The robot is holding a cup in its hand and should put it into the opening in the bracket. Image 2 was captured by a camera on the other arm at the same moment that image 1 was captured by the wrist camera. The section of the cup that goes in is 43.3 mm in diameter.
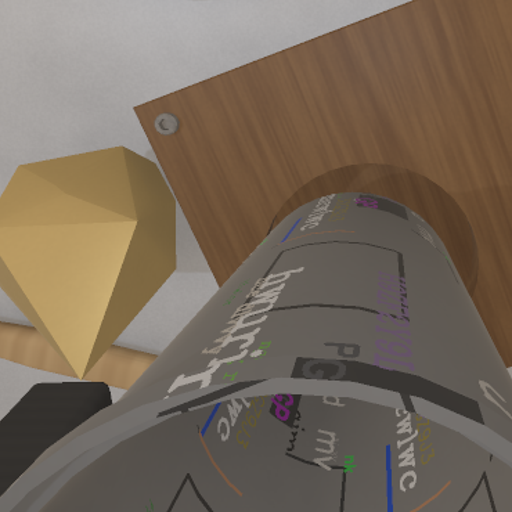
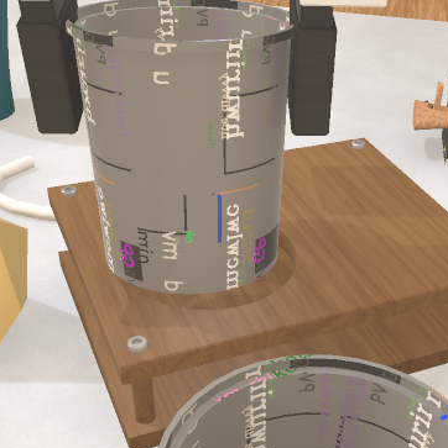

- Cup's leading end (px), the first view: [353, 295]
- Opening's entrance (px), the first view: [371, 268]
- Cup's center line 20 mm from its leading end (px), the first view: [344, 362]
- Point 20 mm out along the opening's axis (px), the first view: [368, 337]
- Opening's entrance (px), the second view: [208, 255]
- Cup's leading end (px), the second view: [193, 252]
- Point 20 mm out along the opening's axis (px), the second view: [206, 187]
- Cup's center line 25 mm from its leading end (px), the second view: [189, 158]
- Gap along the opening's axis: 3.5 mm
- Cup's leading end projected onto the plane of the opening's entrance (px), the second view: [193, 263]
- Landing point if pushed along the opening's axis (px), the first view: [354, 285]
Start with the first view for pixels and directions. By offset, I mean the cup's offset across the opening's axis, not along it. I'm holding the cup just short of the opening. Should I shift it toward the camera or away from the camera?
I should shift it toward the camera.
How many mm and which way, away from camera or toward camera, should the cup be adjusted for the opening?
4.2 mm toward the camera.
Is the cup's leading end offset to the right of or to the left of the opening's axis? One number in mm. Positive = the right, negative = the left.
-3.3
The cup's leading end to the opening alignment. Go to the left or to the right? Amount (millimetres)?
Right, 3.3 mm
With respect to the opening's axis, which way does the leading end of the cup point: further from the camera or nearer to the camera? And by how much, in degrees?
Further, 7°
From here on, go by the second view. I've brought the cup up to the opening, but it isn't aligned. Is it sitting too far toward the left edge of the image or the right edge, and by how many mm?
The left edge, 3.8 mm
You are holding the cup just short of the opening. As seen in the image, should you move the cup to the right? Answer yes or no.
Yes
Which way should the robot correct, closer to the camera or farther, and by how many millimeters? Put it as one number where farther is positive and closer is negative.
+3.8 mm
